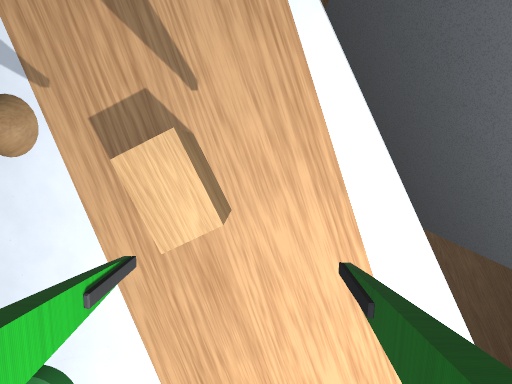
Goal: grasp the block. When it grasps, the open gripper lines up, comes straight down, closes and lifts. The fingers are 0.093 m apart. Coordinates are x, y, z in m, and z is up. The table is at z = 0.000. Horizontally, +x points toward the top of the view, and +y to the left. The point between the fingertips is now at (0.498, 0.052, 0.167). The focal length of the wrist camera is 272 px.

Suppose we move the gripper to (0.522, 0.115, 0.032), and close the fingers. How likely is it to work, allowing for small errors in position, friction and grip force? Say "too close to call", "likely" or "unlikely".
likely

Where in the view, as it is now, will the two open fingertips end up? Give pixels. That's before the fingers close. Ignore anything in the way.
(133, 180) and (231, 183)

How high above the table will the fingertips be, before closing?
0.032 m

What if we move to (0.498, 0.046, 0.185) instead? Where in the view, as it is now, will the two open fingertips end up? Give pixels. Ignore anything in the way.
(130, 278) and (365, 286)

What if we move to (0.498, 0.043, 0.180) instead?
(143, 274) and (370, 281)

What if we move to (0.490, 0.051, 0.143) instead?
(157, 258) and (326, 263)

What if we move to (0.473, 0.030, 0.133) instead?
(201, 279) and (357, 284)

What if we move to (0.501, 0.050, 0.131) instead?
(166, 233) and (324, 237)

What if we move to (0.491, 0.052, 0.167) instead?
(137, 275) and (337, 281)

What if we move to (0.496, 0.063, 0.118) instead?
(153, 234) and (298, 238)
